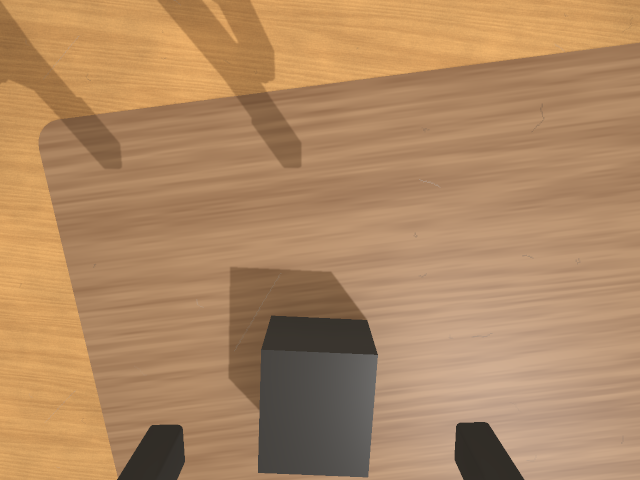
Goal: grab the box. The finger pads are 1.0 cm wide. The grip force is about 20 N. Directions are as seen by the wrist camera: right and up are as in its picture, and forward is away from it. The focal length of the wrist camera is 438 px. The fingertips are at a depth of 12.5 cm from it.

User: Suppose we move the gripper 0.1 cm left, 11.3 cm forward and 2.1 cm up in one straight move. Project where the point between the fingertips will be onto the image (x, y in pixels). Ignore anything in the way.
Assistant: (318, 307)

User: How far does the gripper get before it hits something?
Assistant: All the way
